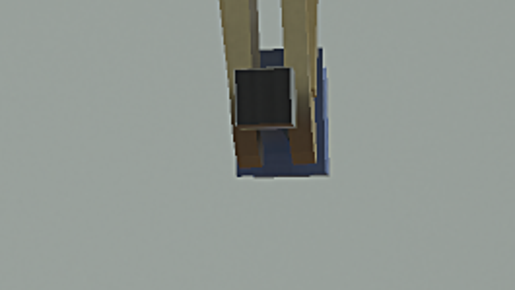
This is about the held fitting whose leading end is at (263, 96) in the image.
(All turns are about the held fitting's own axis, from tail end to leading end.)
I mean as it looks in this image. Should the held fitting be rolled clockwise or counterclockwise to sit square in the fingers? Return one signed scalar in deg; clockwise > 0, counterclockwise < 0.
-2

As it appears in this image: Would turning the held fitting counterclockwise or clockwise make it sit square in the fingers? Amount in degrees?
Counterclockwise, 2 deg
